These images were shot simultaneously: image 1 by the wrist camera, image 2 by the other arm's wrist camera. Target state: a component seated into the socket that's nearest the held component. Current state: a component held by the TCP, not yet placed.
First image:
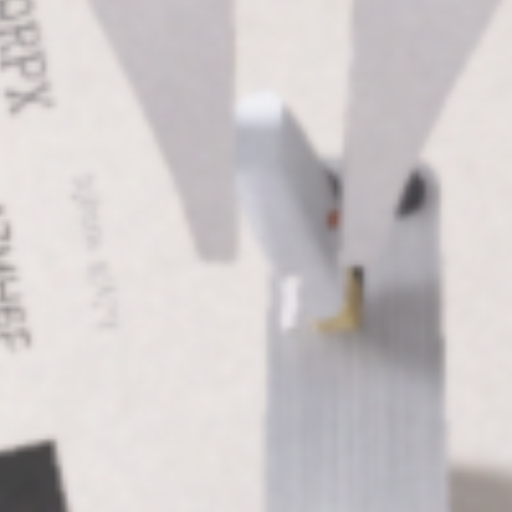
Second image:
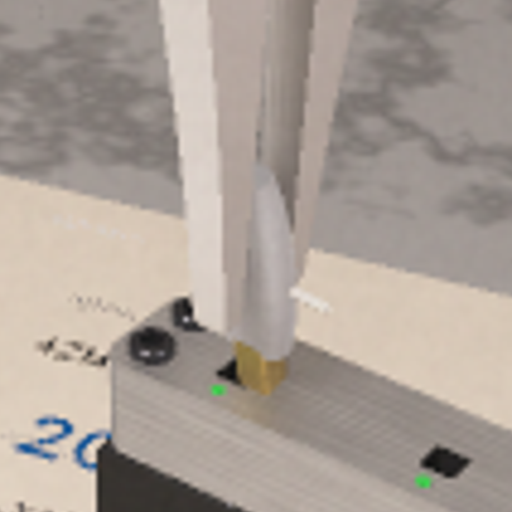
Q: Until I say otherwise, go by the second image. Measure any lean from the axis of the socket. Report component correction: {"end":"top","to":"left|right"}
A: {"end":"top","to":"right"}
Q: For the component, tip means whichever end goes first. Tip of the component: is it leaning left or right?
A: Right.
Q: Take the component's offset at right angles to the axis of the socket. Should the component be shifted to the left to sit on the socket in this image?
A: Yes
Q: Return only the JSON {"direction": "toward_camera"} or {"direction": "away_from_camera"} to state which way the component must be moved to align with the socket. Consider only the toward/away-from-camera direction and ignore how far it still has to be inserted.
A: {"direction": "away_from_camera"}
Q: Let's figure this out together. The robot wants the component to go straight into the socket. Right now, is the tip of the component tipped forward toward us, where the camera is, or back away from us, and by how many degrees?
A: Back away from us, 10.1 degrees.
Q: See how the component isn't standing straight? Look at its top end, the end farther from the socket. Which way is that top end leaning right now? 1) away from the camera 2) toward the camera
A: 2
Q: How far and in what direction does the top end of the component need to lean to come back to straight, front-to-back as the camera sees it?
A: 10.1° away from the camera
